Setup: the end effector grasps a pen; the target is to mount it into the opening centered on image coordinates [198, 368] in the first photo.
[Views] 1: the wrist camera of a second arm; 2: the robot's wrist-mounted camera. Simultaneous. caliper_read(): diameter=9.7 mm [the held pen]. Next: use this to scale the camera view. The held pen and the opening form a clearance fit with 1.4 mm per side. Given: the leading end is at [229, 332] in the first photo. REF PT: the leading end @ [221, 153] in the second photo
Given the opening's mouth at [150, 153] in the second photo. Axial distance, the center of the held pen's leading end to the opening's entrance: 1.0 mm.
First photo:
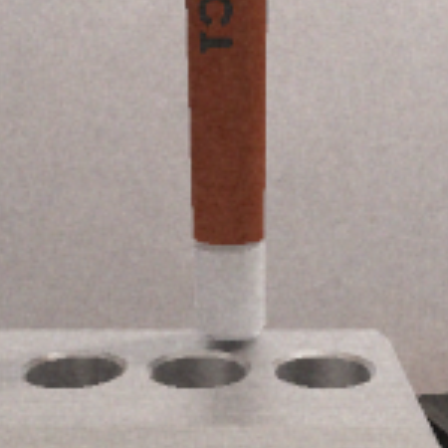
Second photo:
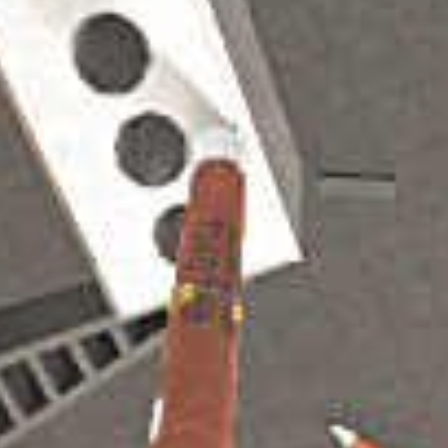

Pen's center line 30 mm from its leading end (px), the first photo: [227, 103]
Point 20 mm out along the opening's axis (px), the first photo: [193, 210]
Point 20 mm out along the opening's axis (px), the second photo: [140, 204]
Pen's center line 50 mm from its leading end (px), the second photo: [206, 298]
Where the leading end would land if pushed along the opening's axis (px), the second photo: [222, 151]
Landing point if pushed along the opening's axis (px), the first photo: [229, 338]
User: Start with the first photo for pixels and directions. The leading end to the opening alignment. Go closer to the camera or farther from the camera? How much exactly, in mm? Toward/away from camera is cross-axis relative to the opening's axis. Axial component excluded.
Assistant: Closer, 11.4 mm
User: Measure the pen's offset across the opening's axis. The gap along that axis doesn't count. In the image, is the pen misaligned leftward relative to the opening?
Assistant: No
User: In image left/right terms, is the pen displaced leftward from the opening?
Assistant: No
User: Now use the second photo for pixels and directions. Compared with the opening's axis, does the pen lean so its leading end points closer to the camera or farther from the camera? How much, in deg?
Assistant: 0.0°
